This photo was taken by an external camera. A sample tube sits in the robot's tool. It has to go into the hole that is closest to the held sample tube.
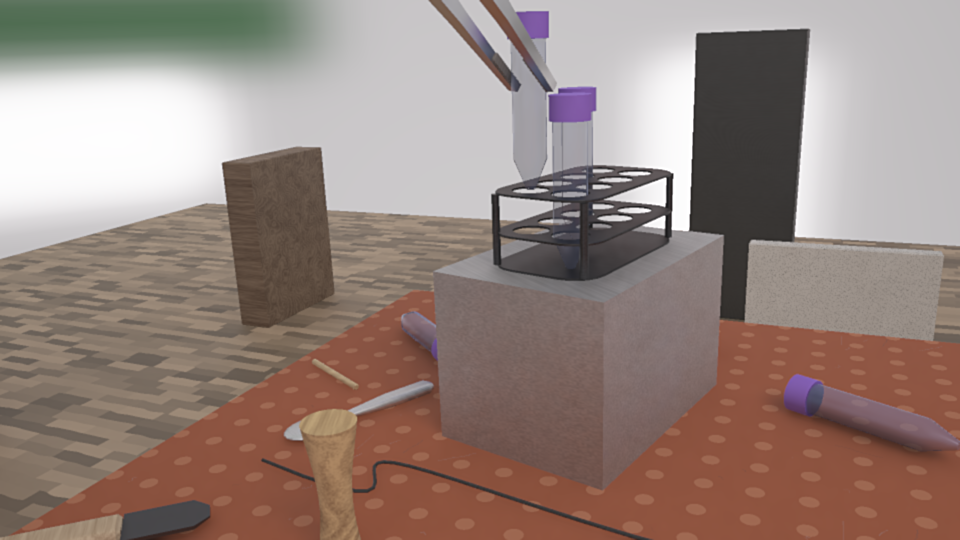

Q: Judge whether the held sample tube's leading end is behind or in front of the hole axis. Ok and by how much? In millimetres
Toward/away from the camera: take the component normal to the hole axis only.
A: Unclear from this view: somewhere between 12 mm in front and 2 mm behind. A closer look or another angle would help.
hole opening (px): (530, 189)
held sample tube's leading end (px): (530, 189)
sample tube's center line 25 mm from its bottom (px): (530, 146)
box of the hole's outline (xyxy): [511, 186, 550, 193]
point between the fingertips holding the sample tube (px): (533, 88)
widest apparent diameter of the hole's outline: 39 px
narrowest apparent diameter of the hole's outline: 7 px
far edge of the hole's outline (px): (530, 186)
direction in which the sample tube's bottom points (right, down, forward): [0.04, 0.96, 0.27]

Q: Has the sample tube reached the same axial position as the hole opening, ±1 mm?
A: yes
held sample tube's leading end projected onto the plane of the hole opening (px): (530, 189)
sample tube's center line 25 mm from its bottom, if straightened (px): (530, 146)
